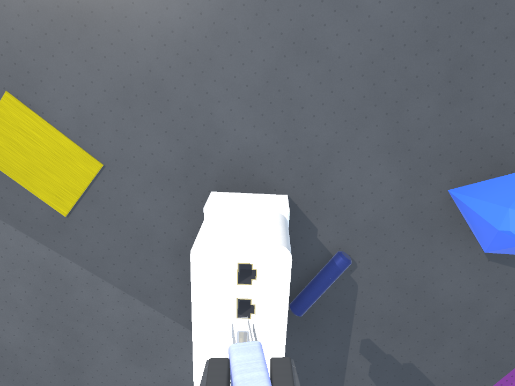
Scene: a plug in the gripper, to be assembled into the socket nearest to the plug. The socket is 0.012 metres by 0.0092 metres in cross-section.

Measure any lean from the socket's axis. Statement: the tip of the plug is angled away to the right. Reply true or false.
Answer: false
